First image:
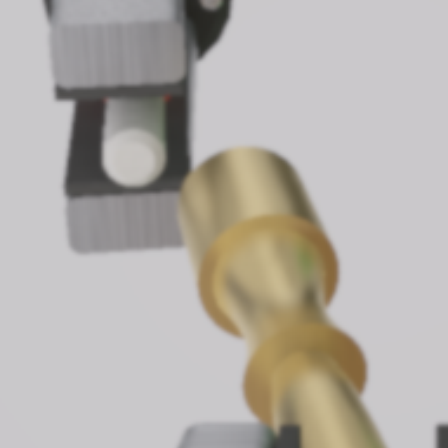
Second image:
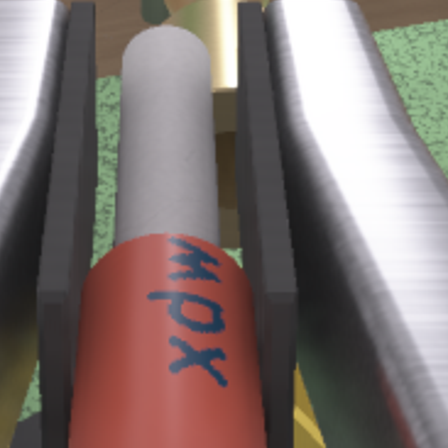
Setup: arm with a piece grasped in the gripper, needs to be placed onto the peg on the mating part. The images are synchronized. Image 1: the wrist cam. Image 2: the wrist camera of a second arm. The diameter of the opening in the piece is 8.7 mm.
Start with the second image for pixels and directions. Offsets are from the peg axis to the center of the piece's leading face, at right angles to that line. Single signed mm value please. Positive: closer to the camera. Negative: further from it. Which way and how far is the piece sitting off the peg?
-14.9
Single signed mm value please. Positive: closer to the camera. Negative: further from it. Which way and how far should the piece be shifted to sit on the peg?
14.9
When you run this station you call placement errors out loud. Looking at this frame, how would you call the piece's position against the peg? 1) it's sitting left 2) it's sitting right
2
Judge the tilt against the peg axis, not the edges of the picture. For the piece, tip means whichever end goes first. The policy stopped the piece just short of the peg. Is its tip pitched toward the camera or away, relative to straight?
Its tip is pitched toward the camera.
